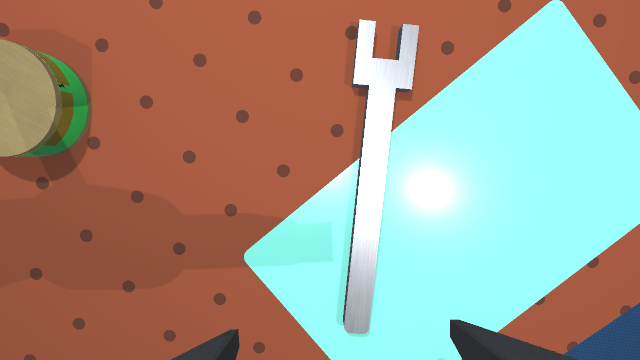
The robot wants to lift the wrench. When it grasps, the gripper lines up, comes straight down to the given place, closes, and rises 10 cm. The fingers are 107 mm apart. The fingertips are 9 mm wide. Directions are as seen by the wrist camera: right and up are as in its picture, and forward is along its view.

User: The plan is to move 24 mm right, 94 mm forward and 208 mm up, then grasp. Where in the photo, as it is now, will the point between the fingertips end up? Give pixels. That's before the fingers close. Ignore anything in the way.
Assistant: (364, 21)

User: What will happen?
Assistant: It swings in the fingers, since they grip too far from its center of mass.

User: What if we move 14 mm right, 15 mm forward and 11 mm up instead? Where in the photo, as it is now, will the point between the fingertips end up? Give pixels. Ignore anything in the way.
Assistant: (367, 299)

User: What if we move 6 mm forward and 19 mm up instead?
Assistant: (343, 290)

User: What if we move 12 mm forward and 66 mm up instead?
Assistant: (342, 201)
